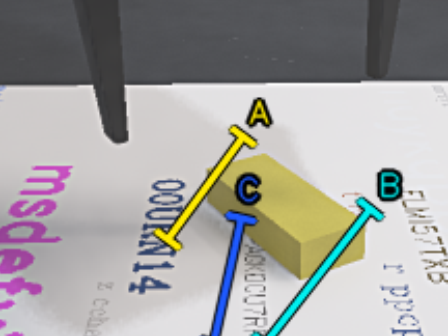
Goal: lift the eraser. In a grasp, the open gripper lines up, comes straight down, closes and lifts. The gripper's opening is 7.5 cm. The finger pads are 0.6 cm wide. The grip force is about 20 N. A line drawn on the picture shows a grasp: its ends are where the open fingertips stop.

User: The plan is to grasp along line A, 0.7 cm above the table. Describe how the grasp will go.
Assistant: A finger catches its edge, and pushes it aside.
